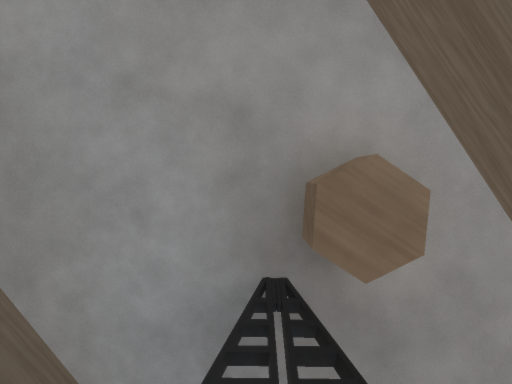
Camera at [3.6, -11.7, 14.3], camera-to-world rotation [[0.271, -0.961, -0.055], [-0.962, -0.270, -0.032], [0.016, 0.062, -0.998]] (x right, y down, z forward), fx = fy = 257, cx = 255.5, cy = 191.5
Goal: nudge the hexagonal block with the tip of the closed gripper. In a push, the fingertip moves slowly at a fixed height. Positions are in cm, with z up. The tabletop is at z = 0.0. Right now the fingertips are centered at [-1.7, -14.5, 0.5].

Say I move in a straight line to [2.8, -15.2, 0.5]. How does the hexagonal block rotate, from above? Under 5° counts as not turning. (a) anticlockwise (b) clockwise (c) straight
b
